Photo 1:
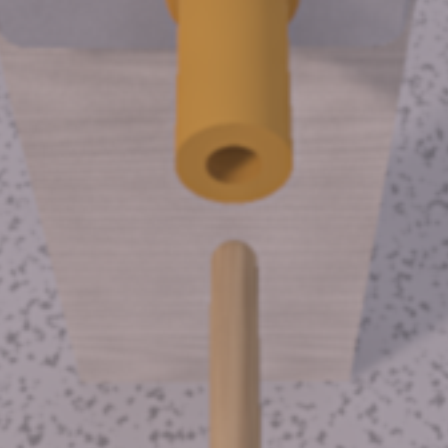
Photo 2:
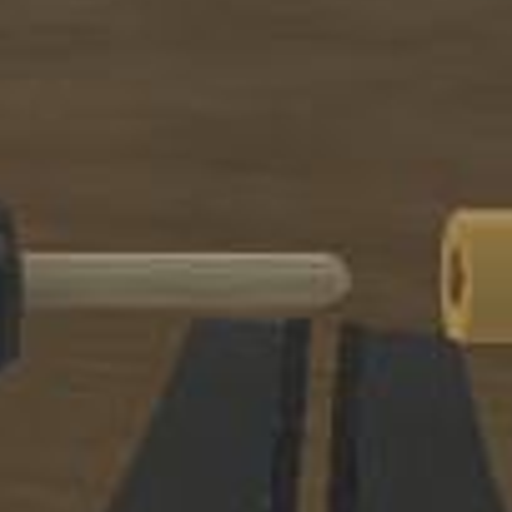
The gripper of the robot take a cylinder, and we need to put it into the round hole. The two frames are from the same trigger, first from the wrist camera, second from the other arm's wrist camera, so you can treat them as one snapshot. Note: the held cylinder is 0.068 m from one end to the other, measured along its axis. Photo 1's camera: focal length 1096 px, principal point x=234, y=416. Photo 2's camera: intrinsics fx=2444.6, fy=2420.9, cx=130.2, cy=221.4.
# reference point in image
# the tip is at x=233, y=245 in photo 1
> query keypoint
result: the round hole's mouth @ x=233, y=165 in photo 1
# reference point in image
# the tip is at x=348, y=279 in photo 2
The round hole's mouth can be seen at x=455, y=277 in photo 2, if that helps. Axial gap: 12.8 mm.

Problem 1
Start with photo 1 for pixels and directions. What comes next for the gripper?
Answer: It's lined up and straight, so slide it straight in.
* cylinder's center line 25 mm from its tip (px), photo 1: x=235, y=419
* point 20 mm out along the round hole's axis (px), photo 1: x=234, y=291
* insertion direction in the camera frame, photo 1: [-0.01, -0.88, 0.48]
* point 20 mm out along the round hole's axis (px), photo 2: x=287, y=277
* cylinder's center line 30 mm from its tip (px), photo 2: x=92, y=279
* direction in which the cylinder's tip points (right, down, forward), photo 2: [1.00, 0.00, 0.10]
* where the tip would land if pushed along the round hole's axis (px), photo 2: x=455, y=279
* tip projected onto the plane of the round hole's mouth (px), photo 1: x=233, y=166

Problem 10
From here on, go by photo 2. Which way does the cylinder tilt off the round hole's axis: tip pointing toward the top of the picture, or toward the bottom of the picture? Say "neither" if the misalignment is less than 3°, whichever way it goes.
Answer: neither
